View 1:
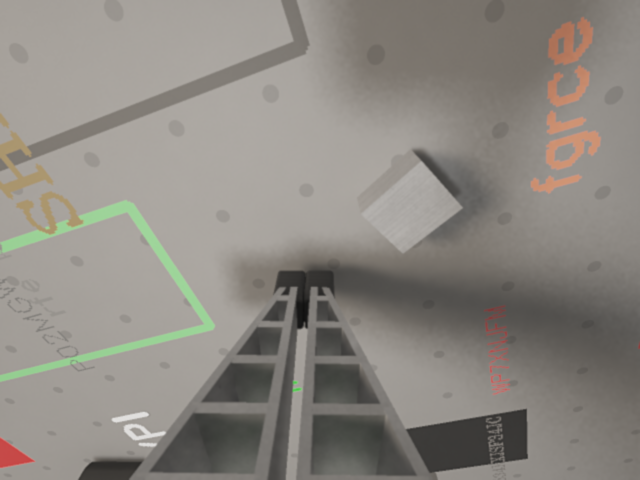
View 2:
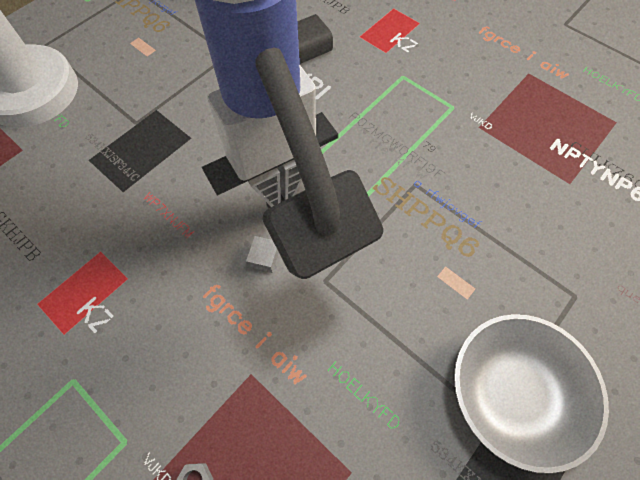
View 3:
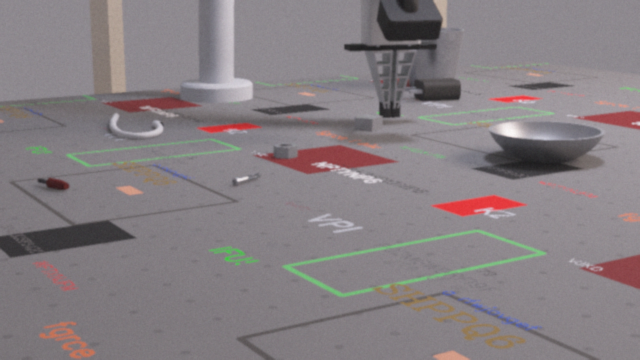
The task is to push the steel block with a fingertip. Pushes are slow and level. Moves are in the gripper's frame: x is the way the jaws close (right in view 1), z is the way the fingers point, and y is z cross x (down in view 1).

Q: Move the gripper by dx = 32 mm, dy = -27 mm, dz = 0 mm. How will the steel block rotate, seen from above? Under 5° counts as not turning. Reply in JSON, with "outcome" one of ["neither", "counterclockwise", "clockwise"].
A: {"outcome": "counterclockwise"}
